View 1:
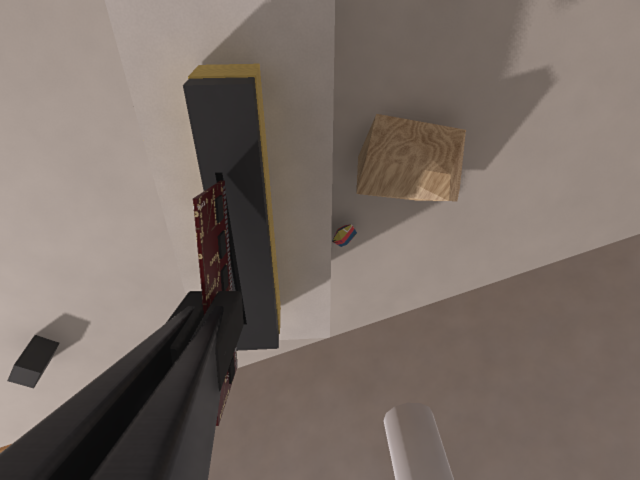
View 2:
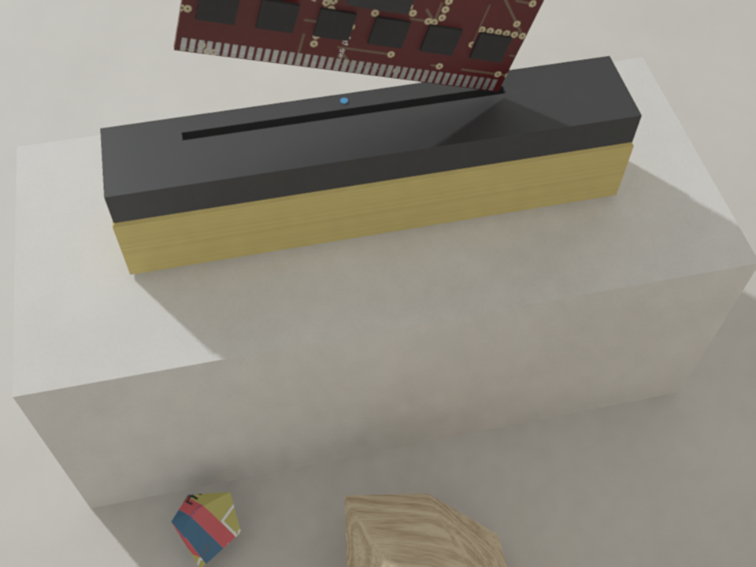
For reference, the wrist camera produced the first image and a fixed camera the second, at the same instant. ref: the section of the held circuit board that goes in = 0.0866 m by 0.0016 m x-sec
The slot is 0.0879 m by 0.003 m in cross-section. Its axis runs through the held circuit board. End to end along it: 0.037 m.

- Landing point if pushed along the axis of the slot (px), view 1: (234,259)
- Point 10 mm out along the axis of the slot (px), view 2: (346,84)
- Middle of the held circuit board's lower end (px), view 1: (229,280)
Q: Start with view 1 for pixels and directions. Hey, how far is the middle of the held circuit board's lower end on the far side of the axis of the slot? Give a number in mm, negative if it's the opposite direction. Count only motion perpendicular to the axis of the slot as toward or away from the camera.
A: 0
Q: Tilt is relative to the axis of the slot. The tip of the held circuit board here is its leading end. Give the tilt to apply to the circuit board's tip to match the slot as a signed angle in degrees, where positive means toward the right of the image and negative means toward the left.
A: -8°
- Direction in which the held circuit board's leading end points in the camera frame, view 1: [0.00, -0.30, 0.96]
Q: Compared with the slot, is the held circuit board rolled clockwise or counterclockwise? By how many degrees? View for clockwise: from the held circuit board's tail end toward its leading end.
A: Clockwise, 1°
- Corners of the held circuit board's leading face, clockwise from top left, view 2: (182,47), (489,87), (491,91), (182,52)
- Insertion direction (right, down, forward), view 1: [-0.06, -0.57, 0.82]
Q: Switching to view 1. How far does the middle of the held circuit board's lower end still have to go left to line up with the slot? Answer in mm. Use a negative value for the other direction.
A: 0
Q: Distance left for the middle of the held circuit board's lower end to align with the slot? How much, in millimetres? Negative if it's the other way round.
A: 0
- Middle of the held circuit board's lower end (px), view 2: (346,71)
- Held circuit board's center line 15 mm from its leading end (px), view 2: (363,21)
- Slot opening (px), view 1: (233,259)
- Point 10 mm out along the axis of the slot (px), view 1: (230,273)
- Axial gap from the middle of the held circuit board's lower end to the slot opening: 15 mm
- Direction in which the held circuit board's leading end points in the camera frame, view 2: [-0.30, 0.63, 0.71]
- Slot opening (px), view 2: (347,112)
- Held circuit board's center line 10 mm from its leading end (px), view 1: (224,289)
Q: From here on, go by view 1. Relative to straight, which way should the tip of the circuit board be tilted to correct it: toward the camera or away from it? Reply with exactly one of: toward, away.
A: toward
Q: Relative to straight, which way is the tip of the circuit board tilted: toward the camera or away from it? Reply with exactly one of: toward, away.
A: away
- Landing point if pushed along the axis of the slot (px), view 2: (347,113)
